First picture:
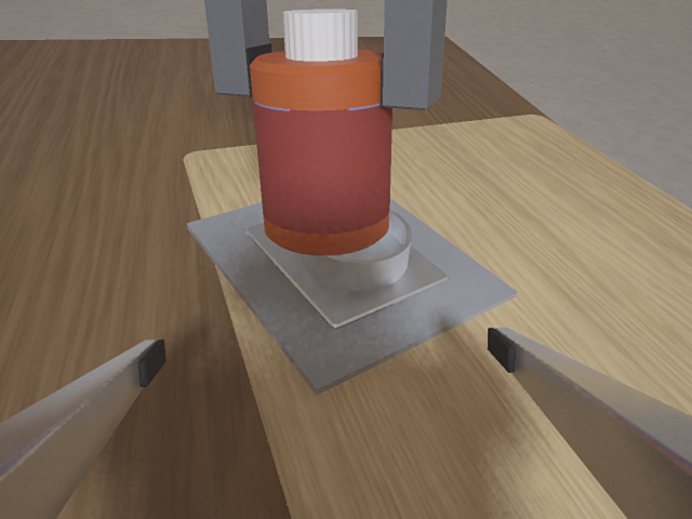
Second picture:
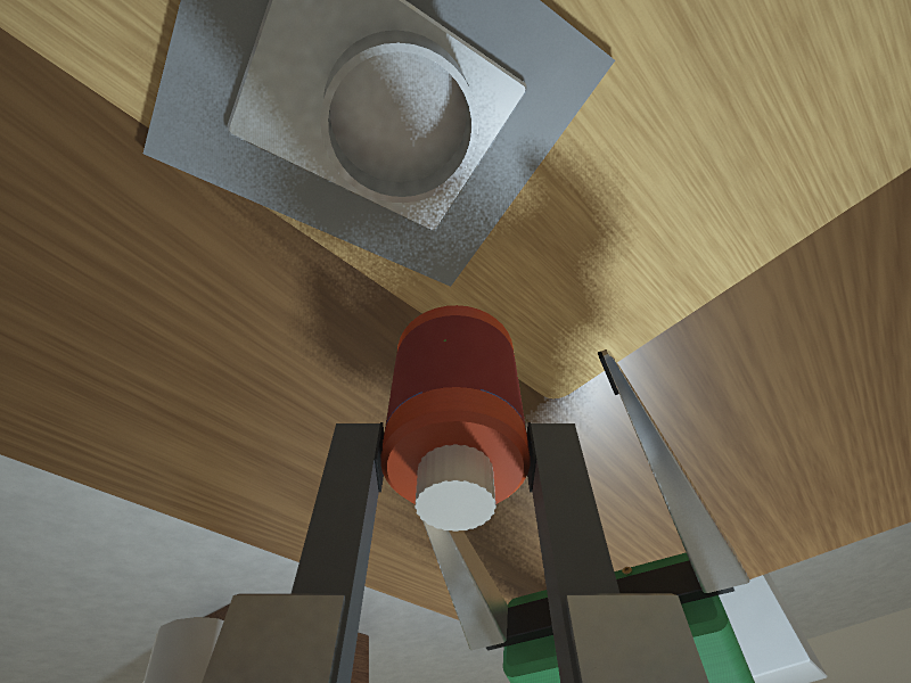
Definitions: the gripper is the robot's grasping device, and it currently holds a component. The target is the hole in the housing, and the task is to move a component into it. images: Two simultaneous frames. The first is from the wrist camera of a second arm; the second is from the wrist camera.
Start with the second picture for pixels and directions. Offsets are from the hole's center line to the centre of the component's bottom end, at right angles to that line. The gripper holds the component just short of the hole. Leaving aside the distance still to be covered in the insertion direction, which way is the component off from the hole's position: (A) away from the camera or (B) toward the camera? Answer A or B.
A

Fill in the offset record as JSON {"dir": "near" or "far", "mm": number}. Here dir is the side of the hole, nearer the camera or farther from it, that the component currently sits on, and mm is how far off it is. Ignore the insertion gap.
{"dir": "far", "mm": 65.9}

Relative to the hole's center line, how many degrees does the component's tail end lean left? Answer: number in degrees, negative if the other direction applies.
+6

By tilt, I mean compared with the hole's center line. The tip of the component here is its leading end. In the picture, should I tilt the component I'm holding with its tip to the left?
Yes

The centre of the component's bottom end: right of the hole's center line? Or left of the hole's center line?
Right

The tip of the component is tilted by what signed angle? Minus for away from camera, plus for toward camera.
-8°
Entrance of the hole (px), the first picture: [356, 229]
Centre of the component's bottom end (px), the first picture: [327, 230]
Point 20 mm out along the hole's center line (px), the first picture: [359, 193]
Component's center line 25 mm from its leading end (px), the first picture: [324, 159]
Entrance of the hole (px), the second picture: [401, 131]
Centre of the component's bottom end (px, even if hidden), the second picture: [455, 351]
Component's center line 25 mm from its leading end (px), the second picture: [455, 396]
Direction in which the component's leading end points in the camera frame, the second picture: [0.00, -0.58, 0.81]
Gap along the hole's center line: 42.5 mm
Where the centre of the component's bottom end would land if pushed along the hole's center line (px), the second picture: [442, 282]
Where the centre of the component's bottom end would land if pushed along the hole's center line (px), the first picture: [323, 321]
